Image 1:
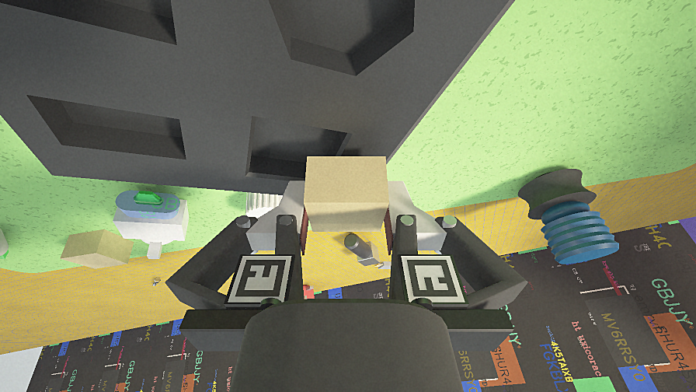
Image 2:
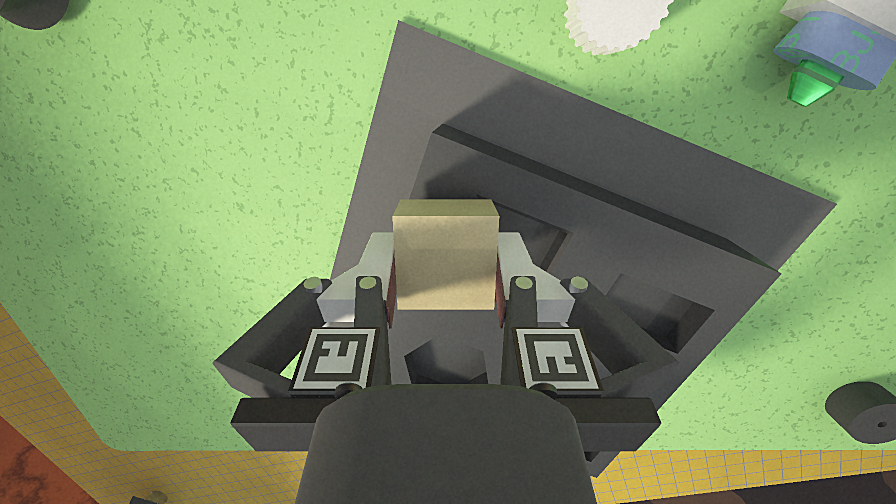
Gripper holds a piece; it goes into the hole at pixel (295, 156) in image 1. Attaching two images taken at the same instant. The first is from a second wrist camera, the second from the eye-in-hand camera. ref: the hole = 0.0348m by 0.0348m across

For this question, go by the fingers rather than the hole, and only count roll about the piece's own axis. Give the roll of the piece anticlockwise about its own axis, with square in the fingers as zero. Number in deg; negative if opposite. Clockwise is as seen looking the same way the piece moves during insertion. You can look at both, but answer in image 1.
0

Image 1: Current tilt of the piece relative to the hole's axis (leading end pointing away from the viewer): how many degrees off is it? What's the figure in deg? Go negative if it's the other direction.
-3

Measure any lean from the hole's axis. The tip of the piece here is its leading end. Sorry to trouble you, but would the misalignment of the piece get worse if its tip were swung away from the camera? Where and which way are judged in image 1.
No

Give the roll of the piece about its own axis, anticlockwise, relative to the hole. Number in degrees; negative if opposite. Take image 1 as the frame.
21

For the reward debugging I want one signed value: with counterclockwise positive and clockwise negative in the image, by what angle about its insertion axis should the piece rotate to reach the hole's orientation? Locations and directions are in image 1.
-21°

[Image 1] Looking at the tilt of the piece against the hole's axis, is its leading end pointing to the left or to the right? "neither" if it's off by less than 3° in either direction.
Right

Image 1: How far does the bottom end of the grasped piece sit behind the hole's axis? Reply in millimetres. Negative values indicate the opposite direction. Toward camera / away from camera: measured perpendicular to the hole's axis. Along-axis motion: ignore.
7.7
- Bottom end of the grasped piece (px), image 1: (346, 176)
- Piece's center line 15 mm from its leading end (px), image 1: (346, 207)
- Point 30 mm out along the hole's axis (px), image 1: (296, 221)
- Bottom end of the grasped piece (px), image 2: (445, 242)
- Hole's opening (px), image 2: (503, 258)
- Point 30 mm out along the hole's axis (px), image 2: (507, 300)
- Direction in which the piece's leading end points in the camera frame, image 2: [0.00, -0.37, 0.93]
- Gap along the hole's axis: 6.8 mm
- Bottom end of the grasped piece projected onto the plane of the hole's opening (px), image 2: (447, 235)
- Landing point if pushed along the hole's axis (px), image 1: (344, 164)

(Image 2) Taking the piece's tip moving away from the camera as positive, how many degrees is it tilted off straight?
3°

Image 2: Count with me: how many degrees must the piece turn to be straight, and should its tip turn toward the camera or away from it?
3 degrees, toward the camera.
